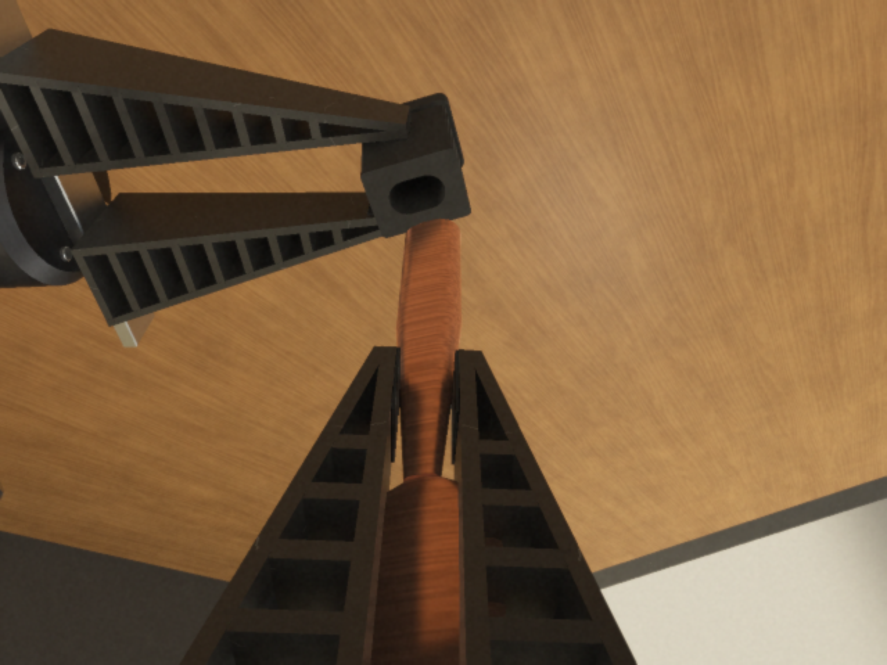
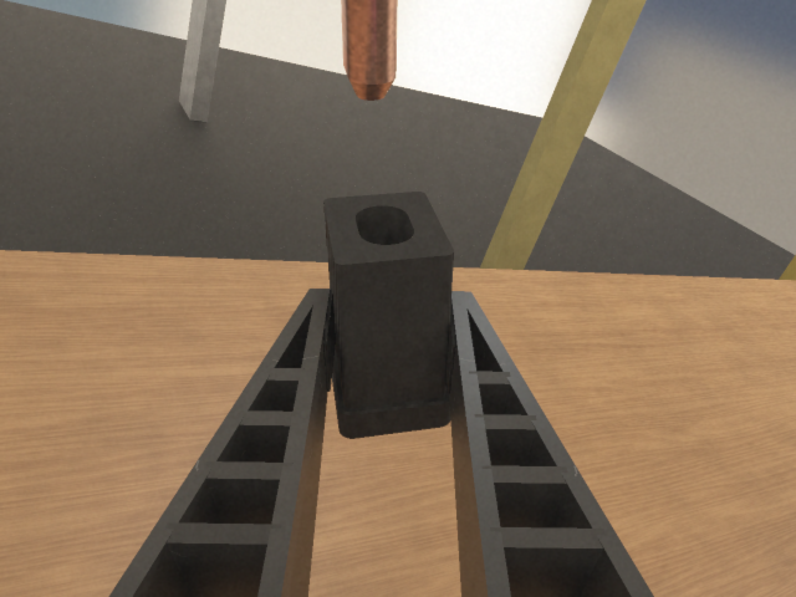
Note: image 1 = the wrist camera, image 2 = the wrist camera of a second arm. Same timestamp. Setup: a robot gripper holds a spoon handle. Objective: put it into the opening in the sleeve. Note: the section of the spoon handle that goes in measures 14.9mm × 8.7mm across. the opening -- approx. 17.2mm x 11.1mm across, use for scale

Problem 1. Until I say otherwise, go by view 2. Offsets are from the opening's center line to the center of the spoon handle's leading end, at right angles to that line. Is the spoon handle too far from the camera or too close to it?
Too far from the camera, by 3.4 mm.
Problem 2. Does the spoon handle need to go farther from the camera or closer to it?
Closer to the camera, by 3.4 mm.
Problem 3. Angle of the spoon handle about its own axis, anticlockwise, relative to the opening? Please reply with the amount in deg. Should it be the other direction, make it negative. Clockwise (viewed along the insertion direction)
+1
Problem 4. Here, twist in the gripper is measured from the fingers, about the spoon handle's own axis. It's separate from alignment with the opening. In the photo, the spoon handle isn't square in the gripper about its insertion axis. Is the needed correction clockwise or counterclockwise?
Clockwise
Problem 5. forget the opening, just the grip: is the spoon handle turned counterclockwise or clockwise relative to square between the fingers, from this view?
counterclockwise
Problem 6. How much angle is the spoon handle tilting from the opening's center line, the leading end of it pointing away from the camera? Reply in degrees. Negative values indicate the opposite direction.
+5
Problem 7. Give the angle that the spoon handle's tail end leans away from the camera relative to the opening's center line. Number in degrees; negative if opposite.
-5
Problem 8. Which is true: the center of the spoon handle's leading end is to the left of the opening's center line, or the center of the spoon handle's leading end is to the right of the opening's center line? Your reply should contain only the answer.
left
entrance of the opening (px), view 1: [417, 195]
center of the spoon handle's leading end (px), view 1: [433, 228]
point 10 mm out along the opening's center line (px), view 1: [418, 210]
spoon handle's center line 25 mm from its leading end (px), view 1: [430, 282]
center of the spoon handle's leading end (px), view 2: [369, 91]
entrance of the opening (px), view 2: [384, 224]
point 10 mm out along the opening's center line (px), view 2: [383, 178]
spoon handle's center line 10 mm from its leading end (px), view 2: [368, 34]
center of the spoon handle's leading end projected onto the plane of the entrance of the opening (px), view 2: [372, 216]
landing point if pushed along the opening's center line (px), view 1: [427, 186]
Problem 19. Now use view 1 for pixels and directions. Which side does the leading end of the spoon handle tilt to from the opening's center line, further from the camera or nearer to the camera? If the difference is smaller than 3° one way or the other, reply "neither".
neither
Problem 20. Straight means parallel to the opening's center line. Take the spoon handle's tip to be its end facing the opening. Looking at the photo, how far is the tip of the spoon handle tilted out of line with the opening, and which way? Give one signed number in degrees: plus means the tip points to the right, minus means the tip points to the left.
5°
